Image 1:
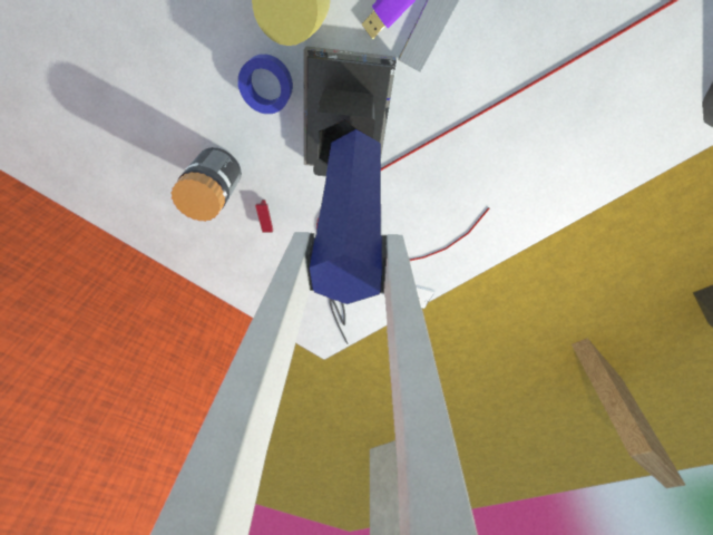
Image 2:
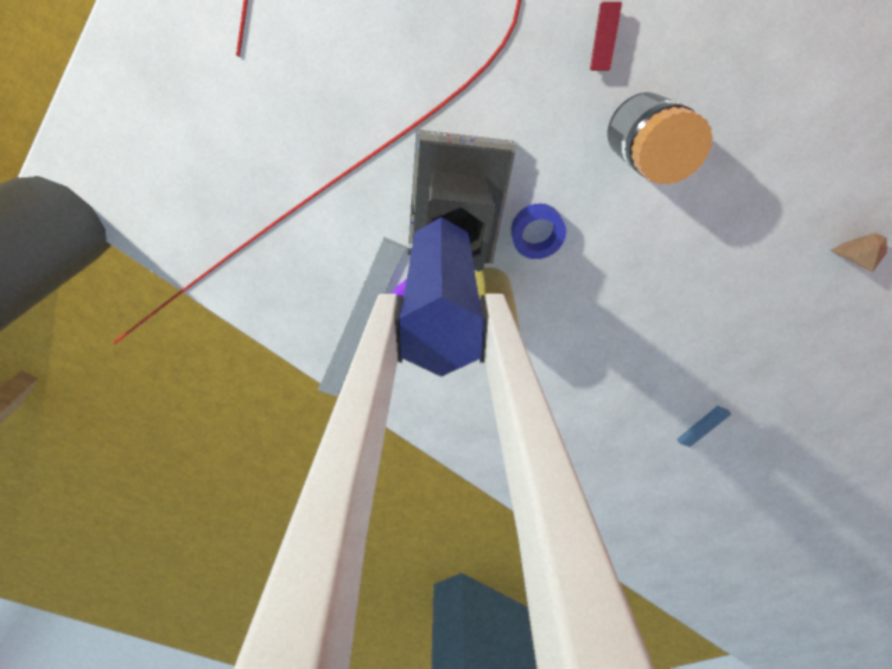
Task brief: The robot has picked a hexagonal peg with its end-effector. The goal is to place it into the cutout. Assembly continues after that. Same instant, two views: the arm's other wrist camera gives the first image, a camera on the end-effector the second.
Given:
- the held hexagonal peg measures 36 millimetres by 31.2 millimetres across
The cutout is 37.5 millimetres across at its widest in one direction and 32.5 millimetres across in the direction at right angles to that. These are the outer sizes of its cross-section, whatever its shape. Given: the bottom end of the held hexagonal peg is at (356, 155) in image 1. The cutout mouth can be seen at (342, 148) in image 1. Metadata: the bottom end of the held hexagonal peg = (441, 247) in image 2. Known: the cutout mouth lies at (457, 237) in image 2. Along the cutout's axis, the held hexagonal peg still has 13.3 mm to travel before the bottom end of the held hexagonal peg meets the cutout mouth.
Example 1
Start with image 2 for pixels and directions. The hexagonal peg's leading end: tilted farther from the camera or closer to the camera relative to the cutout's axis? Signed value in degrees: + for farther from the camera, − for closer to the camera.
6.9

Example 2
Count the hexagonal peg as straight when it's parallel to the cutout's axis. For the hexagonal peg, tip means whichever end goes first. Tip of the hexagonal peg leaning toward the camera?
No

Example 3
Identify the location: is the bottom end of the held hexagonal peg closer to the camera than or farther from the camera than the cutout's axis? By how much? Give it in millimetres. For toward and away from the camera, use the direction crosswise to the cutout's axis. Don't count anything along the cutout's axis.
farther, 0.6 mm

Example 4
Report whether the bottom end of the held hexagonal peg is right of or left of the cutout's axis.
left

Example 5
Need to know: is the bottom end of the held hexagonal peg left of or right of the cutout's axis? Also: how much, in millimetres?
left, 9.9 mm

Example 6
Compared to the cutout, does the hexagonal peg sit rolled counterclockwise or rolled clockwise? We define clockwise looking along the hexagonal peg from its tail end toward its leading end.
counterclockwise

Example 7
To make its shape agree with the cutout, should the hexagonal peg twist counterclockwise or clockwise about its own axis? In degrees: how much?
clockwise, 6.0°

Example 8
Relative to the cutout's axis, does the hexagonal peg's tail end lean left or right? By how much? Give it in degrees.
right, 1.0°
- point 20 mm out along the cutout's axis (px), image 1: (340, 161)
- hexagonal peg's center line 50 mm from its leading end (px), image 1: (352, 204)
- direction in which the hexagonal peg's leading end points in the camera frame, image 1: [0.05, -0.75, 0.66]
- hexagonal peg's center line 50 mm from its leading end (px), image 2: (441, 281)
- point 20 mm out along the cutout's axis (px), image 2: (458, 251)
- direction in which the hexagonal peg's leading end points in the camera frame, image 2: [0.00, -0.50, 0.87]
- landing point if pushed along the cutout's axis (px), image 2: (441, 238)
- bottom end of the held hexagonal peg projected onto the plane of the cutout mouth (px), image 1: (356, 147)
